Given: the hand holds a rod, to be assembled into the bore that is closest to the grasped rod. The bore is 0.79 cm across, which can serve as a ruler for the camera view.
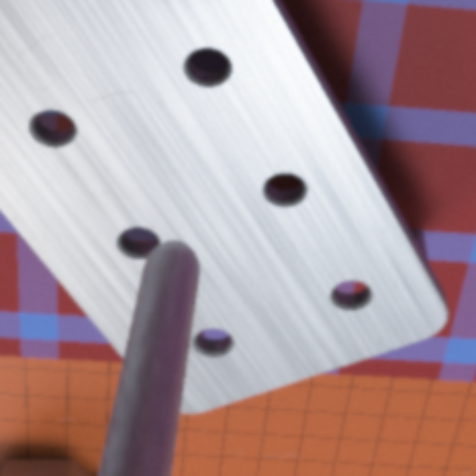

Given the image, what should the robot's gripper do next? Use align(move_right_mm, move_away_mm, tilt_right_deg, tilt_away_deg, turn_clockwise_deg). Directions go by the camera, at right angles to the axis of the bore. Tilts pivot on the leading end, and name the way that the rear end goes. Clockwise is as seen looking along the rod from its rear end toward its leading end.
align(0.1, 0.0, 0, 0, 0)
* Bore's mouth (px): (208, 67)
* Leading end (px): (175, 247)
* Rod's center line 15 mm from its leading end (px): (156, 357)
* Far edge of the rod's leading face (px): (174, 256)
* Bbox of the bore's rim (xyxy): [186, 49, 229, 85]
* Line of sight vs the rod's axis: 51 degrees
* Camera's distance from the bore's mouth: 15.0 cm
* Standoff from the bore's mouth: 37.8 mm
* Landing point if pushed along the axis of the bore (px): (207, 67)
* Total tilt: 0 degrees
